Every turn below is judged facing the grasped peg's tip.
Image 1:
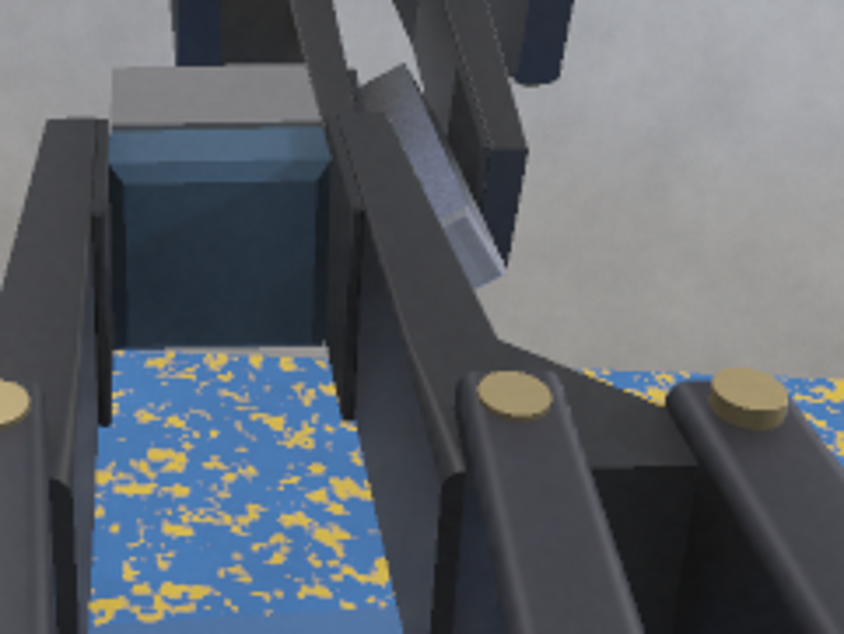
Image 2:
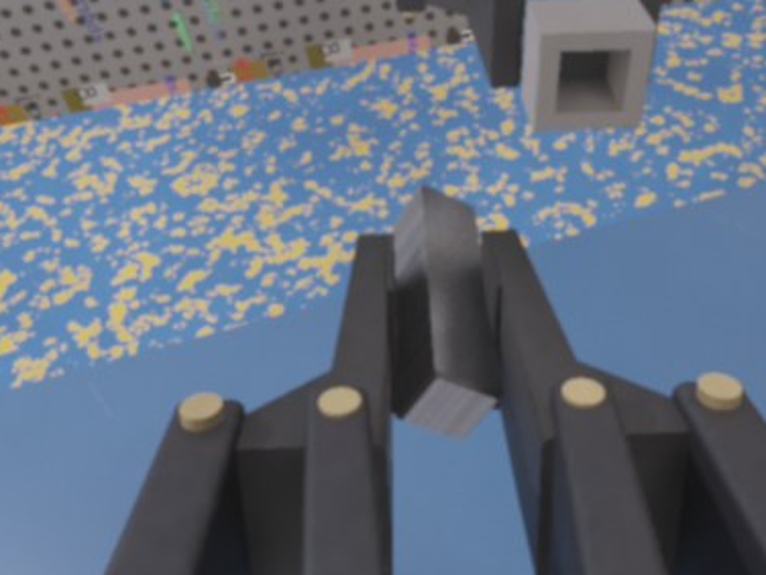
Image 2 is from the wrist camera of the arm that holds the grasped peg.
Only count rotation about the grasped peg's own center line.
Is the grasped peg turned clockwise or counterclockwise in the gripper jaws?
Counterclockwise
